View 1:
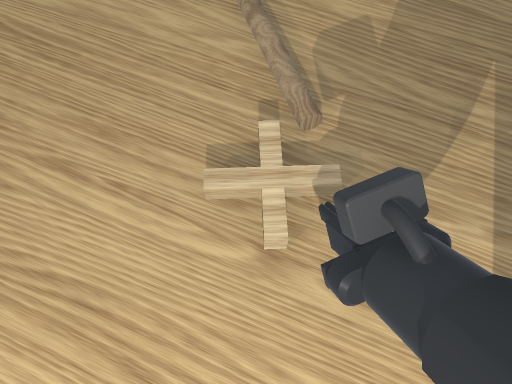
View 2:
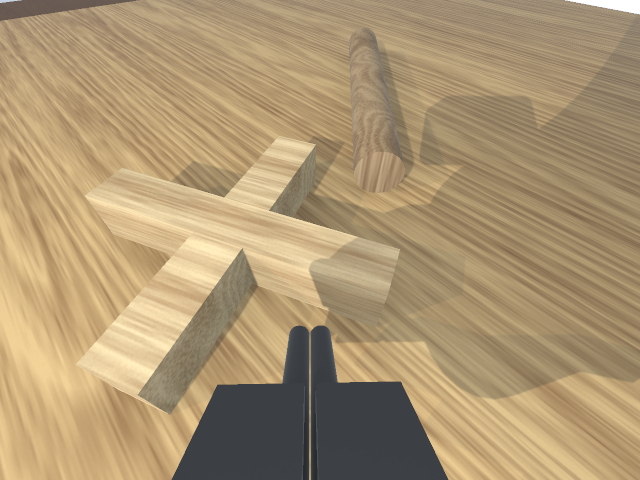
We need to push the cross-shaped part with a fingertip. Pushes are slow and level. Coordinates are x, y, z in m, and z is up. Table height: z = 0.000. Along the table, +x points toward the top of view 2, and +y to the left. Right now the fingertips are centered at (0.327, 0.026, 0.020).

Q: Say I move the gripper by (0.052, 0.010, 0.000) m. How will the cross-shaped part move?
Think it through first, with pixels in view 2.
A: The push goes from (309, 351) to (288, 231).
In view 2, it goes mostly up.
The center of mass is at (238, 240). Projected to the push's height, it's at (235, 229).
The push's line passes right of the center of mass.
Pushing up, right of the center of mass, turns it counterclockwise.
Answer: It slides, and turns counterclockwise by about 20° (seen from above).
